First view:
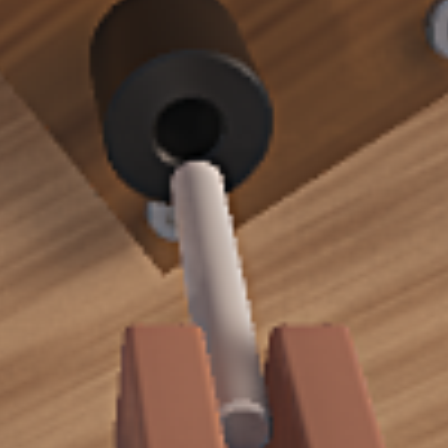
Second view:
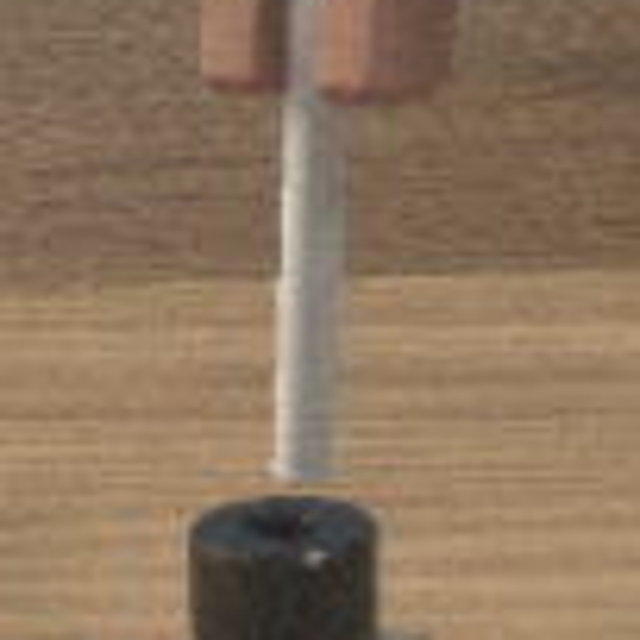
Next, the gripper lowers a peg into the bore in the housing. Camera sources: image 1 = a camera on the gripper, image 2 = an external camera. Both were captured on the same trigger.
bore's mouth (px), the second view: (283, 524)
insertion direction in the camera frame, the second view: [0.08, 0.91, 0.41]
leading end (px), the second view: (302, 478)
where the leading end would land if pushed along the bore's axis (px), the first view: (191, 169)
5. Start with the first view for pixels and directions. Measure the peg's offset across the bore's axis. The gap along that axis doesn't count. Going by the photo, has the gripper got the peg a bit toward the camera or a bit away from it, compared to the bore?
A bit away from the camera, 3 mm.
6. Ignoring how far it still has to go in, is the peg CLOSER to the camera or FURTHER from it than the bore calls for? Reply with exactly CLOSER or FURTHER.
FURTHER
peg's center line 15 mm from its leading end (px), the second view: (310, 274)
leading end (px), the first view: (195, 182)
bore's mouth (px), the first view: (188, 132)
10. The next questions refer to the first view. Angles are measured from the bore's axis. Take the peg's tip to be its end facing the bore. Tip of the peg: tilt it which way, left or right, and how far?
3.0° to the left
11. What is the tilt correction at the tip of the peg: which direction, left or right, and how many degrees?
Left, 3.0°
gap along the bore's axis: 2 mm
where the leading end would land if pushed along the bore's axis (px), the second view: (302, 510)
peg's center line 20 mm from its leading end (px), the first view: (218, 310)
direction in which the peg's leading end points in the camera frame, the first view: [0.06, -0.51, 0.86]
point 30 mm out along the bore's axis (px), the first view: (250, 327)
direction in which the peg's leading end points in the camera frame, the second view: [0.03, 0.90, 0.44]
